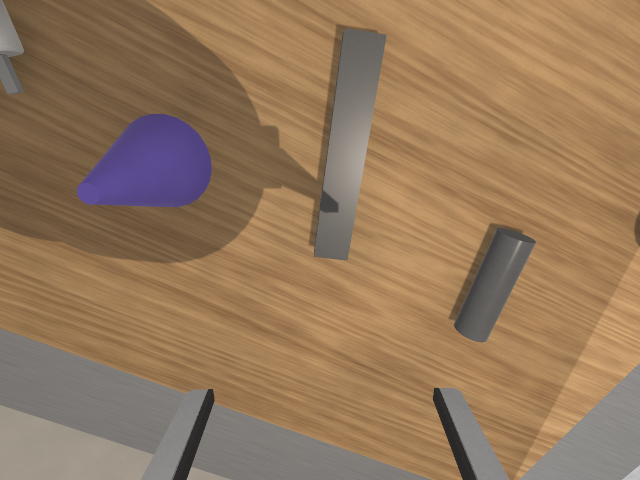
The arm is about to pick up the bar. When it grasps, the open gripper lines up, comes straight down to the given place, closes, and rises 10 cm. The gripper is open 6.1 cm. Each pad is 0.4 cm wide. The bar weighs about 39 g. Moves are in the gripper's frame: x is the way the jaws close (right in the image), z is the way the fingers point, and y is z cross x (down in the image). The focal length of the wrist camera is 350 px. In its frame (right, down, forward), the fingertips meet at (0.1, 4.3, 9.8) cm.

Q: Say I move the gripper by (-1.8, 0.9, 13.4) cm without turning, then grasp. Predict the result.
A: A finger hits the bar on the way in.

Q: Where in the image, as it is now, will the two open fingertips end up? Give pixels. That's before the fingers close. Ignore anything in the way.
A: (246, 242) and (341, 241)
